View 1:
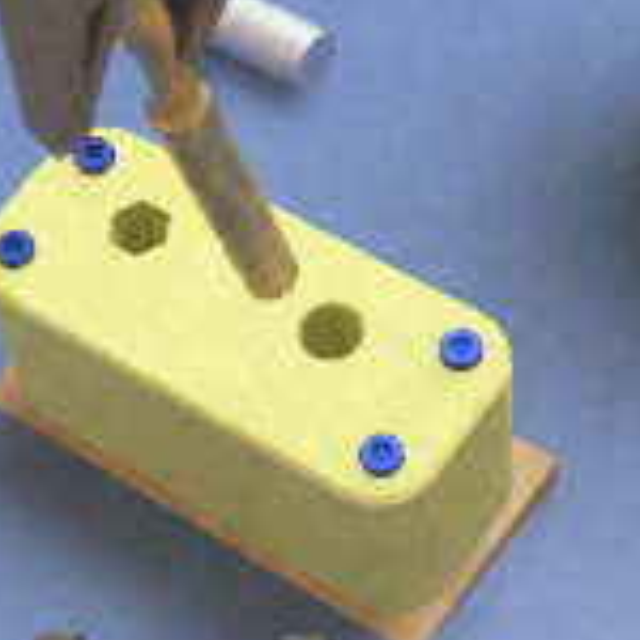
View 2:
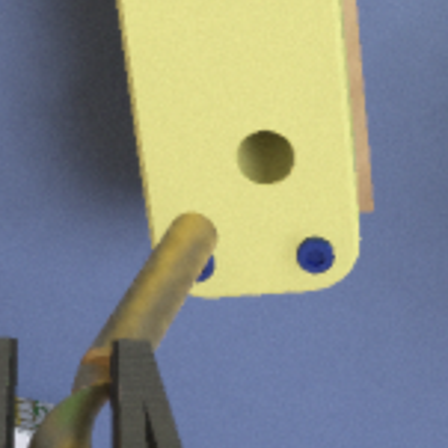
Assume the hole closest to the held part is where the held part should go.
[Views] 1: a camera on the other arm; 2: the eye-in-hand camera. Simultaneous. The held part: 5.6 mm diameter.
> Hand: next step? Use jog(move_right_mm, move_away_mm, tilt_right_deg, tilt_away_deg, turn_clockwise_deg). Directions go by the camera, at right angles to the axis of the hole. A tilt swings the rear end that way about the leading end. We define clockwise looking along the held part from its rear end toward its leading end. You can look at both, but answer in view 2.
jog(7.0, -1.8, 10, 0, 0)
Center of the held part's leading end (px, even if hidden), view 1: [272, 276]
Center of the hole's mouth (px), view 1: [330, 331]
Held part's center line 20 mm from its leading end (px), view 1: [218, 178]
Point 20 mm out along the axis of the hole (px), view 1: [313, 222]
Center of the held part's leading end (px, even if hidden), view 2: [194, 233]
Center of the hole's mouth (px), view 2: [264, 158]
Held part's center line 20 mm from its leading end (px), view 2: [145, 312]
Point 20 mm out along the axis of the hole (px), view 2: [259, 227]
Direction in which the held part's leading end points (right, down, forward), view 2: [0.32, -0.38, 0.87]
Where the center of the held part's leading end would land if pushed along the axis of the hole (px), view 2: [205, 164]
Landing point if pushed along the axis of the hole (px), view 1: [293, 381]
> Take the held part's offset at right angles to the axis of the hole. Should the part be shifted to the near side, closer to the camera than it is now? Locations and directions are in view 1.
No
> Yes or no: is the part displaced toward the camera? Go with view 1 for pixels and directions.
Yes
